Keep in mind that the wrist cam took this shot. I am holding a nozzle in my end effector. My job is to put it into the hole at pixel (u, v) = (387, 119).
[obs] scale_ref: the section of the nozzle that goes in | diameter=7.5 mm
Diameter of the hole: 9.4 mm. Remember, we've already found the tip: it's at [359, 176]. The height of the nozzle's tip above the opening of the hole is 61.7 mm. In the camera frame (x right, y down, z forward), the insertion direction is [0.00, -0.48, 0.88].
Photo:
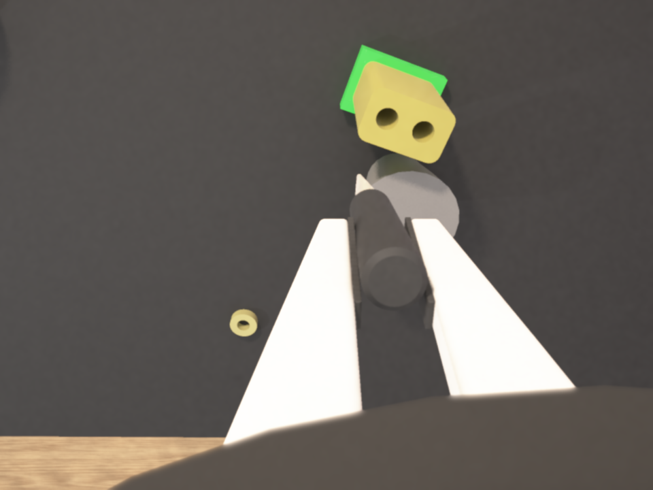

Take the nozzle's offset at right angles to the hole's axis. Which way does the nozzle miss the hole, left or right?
left

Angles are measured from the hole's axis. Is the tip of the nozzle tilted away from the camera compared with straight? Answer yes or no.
yes

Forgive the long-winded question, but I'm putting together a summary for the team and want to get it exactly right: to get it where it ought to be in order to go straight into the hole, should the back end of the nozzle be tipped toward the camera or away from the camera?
Away

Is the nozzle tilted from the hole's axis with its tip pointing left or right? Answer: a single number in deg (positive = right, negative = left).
-3

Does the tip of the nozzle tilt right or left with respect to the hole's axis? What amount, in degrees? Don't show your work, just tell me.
left, 3°
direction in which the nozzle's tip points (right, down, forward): [0.01, -0.26, 0.97]
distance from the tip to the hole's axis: 15 mm
